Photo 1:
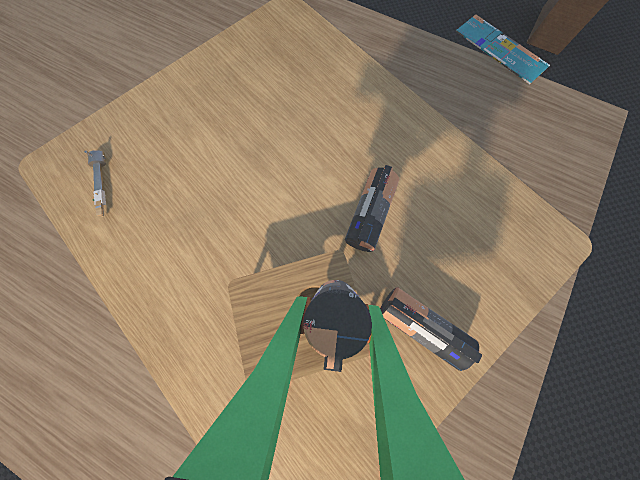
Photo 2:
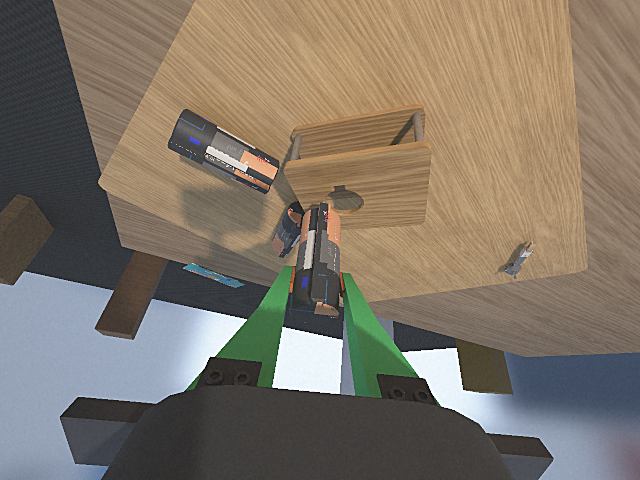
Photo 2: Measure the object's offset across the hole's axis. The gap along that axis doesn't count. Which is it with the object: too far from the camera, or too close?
Too far from the camera, 4.2 mm.
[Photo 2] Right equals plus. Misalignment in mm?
-14.8 mm
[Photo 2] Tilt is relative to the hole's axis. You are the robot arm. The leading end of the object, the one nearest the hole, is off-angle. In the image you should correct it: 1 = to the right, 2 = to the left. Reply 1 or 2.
1
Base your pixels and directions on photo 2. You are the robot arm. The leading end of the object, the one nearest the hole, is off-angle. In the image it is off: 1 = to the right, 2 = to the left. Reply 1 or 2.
2
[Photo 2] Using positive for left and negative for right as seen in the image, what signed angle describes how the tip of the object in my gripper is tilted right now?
2°
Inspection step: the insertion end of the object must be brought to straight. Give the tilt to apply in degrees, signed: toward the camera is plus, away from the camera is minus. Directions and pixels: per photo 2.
9°
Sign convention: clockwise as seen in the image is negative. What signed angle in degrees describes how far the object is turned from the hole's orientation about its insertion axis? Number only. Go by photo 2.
-23
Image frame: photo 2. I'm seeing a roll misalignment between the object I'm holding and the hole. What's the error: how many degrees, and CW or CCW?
23° CW
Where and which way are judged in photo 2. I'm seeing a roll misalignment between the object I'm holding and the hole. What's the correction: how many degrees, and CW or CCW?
23° CCW
